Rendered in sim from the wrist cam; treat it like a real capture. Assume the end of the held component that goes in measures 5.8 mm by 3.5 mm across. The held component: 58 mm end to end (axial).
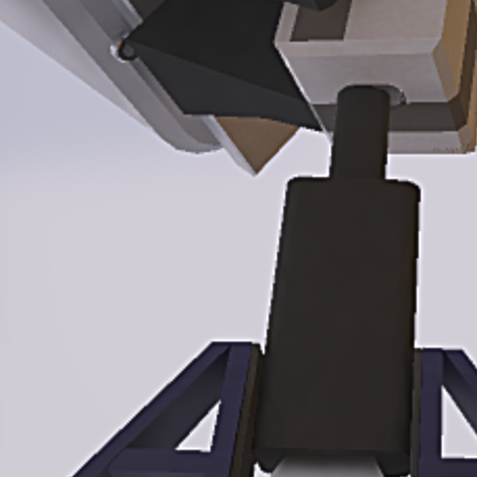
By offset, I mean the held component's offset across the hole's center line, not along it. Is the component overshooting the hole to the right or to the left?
left
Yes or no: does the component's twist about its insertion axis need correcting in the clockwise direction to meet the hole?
No
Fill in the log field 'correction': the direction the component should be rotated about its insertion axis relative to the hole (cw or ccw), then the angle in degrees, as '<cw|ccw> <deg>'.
ccw 13
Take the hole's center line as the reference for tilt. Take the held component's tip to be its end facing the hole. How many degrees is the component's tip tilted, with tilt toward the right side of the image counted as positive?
-5°
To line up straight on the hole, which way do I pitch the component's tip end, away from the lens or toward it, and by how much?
Toward the lens, 4°
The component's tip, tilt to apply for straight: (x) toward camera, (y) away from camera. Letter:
x
